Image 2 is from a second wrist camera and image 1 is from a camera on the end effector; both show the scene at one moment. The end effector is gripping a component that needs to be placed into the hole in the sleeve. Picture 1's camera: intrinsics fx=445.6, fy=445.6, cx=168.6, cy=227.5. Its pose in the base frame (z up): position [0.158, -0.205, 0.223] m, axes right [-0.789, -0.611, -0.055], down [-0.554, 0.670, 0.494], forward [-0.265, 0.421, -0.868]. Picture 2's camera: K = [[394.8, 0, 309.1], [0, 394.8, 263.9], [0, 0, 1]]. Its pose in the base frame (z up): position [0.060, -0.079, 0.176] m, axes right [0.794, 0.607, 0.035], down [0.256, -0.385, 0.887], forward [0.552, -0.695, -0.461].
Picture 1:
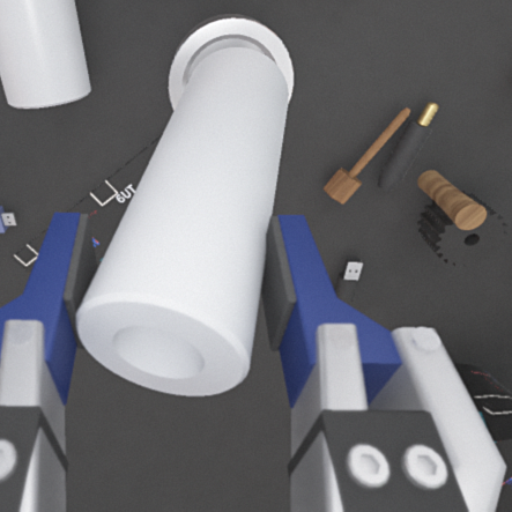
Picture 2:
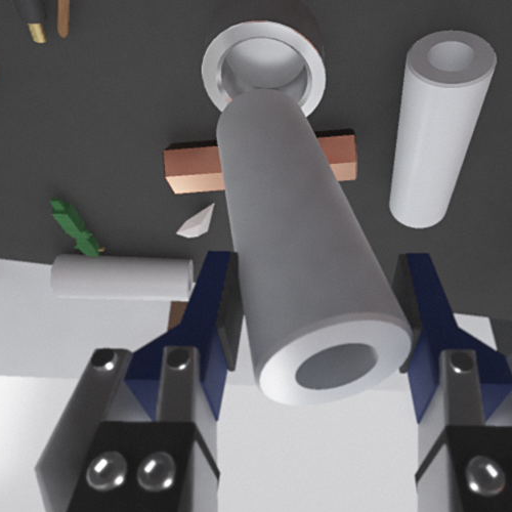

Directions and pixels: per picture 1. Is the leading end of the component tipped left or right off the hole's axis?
right
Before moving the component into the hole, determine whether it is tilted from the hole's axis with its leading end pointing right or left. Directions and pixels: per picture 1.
right
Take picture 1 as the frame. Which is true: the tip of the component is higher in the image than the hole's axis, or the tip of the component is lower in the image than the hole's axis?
higher
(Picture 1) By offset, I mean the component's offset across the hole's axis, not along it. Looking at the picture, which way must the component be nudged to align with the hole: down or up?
Down
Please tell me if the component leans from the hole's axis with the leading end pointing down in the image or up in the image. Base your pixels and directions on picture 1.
up
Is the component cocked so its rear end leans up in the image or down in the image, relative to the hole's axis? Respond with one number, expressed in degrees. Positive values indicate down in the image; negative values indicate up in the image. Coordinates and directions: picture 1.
15
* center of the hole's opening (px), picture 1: (230, 86)
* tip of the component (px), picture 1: (236, 97)
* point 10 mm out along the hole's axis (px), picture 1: (232, 92)
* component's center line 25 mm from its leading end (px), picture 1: (225, 133)
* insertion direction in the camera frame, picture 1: [0.06, -0.49, 0.87]
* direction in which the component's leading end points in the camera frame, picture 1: [0.25, -0.69, 0.68]
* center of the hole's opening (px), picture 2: (264, 82)
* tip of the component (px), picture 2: (263, 134)
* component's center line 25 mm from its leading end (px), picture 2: (273, 167)
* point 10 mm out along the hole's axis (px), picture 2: (264, 98)
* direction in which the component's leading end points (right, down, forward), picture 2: [-0.23, -0.71, 0.67]
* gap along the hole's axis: 29 mm
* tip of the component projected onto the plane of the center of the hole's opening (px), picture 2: (264, 87)
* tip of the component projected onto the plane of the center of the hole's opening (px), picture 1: (231, 81)
